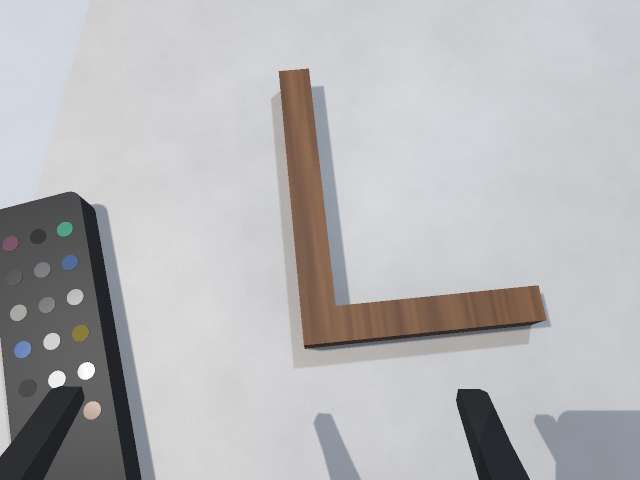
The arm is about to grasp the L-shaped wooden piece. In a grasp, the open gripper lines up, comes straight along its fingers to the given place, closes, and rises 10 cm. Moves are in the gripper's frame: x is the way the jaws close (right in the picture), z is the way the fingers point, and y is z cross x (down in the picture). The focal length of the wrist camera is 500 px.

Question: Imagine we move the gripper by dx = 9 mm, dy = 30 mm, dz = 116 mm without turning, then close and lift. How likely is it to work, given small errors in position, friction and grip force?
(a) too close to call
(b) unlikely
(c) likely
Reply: a
